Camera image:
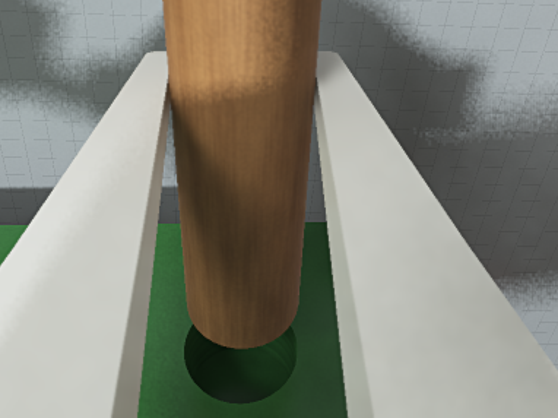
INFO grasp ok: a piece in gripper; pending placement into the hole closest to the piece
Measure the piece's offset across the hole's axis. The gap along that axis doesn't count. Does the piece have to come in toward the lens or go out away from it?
in
